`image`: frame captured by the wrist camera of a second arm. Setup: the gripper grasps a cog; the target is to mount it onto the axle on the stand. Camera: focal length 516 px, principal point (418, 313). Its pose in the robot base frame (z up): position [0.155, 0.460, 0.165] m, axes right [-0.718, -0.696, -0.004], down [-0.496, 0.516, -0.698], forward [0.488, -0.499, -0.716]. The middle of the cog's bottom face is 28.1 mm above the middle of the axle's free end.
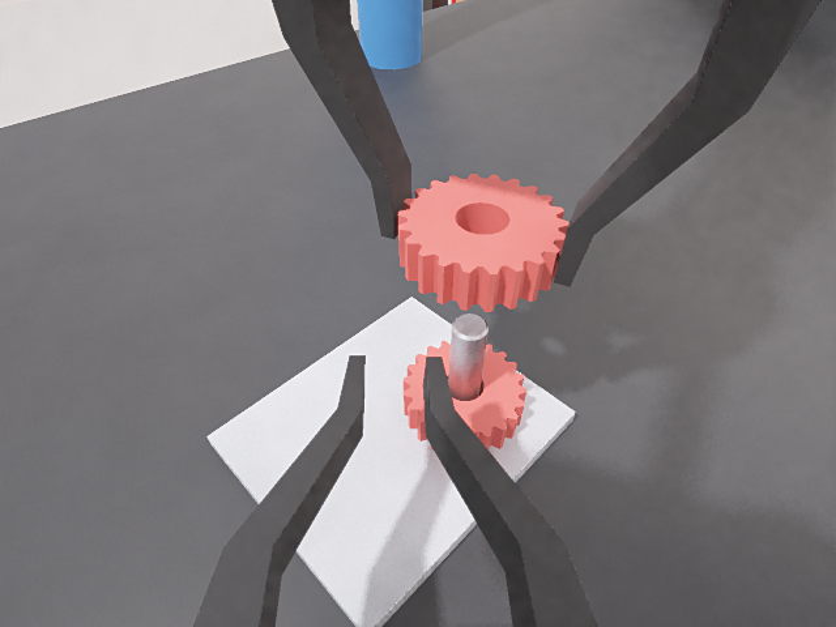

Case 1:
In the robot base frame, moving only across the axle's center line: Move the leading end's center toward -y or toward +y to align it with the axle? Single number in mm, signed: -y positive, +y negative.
-1.0

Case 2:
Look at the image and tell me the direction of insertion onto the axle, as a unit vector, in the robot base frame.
[0.00, 0.00, -1.00]

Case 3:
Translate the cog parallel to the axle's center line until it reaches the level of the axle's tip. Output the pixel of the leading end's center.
(471, 322)

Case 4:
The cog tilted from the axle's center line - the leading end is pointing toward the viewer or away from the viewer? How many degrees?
0 degrees

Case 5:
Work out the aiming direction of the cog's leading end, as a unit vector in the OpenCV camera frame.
[0.01, 0.70, 0.71]

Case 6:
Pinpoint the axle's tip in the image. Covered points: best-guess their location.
(470, 324)

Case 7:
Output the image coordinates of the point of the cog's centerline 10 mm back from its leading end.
(481, 226)

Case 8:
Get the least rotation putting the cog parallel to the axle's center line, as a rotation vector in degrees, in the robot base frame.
[0, 0, 0]

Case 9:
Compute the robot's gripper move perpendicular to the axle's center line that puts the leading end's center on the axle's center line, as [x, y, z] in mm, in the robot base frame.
[-0.3, 1.0, 0.0]

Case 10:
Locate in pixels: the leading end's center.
(478, 255)

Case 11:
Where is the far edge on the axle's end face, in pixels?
(471, 313)

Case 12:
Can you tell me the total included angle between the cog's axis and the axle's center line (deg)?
0 degrees
